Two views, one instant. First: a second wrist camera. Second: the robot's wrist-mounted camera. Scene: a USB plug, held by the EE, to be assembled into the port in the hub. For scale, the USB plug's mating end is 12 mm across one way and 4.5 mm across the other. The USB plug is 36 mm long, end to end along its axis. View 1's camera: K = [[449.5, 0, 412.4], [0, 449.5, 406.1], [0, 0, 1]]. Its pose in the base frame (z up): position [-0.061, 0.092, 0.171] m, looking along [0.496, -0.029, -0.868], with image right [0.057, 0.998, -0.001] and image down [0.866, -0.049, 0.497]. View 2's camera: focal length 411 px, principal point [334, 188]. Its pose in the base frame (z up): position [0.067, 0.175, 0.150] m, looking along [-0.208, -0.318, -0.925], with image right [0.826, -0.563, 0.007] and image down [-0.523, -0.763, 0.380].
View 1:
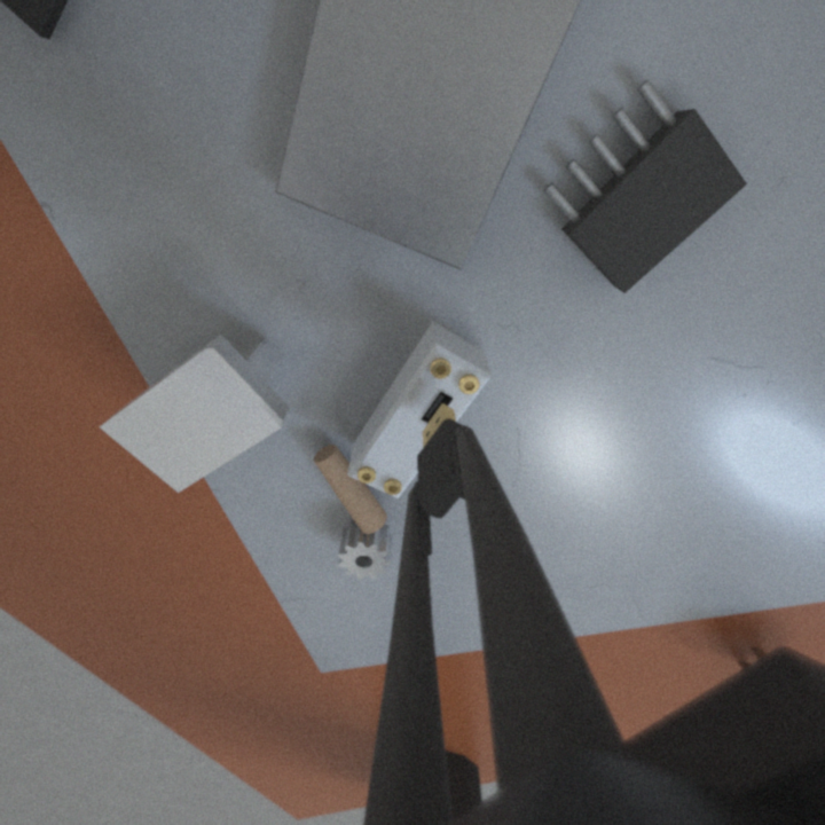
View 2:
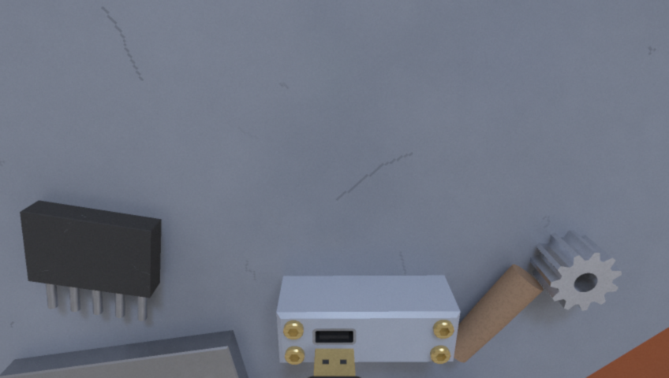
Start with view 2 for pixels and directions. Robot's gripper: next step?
It's lined up and straight, so slide it straight in.
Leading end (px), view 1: [438, 420]
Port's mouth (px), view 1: [436, 408]
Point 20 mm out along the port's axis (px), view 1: [440, 443]
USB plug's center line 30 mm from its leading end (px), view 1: [444, 482]
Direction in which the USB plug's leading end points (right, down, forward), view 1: [-0.01, -0.49, 0.87]
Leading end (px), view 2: [334, 353]
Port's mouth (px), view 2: [334, 336]
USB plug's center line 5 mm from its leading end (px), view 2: [334, 365]
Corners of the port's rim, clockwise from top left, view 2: [314, 330], [353, 330], [353, 342], [315, 342]
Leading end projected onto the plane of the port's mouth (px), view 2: [334, 336]
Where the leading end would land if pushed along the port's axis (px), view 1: [437, 408]

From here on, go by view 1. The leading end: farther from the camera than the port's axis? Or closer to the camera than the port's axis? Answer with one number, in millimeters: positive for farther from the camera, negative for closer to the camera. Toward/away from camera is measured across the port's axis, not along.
0.0
